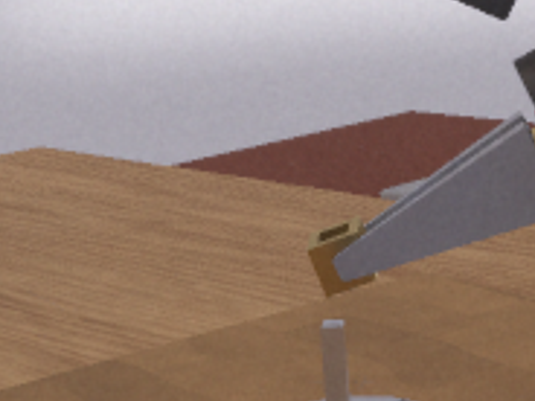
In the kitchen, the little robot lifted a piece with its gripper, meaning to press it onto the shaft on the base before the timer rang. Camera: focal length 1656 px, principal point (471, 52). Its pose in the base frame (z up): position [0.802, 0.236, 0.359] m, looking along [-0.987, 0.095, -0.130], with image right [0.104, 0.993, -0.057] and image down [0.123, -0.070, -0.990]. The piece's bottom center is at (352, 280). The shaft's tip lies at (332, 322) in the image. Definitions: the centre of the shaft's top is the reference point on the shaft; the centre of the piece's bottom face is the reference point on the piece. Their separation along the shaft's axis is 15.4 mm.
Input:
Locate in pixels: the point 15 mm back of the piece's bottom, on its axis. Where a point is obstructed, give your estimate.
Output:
(338, 243)
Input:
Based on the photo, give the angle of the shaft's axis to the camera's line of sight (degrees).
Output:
73.6 degrees
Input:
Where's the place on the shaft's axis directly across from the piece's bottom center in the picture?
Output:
(329, 281)
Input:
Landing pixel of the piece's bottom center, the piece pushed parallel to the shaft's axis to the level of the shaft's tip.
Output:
(355, 320)
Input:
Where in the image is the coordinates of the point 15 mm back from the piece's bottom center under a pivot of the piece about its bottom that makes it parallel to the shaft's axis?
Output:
(350, 240)
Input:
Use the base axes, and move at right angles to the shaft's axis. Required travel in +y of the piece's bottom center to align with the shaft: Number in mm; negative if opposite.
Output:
-9
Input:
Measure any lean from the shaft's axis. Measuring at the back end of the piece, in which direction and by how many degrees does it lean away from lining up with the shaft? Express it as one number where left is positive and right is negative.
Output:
+17.5°
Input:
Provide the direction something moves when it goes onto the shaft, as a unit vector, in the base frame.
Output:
[0.00, 0.00, -1.00]
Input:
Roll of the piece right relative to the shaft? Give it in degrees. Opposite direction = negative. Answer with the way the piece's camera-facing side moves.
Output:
1.3
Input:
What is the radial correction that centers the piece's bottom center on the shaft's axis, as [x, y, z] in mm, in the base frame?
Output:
[-1.0, -8.6, 0.0]
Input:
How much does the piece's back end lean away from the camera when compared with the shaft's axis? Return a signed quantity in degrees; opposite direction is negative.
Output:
-3.0
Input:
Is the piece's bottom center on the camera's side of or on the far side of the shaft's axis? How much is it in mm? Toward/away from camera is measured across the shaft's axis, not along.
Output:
Hard to tell from this view: probably between 4 mm to the camera's side and 12 mm to the far side. A closer look or another angle would help.
